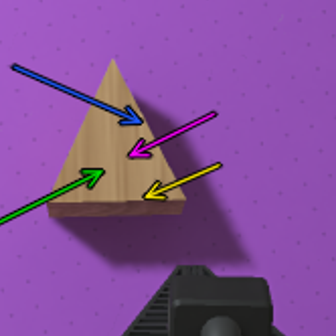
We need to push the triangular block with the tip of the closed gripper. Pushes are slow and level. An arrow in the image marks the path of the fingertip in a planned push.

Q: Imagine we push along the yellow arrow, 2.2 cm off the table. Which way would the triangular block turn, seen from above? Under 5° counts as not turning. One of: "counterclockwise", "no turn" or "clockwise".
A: clockwise
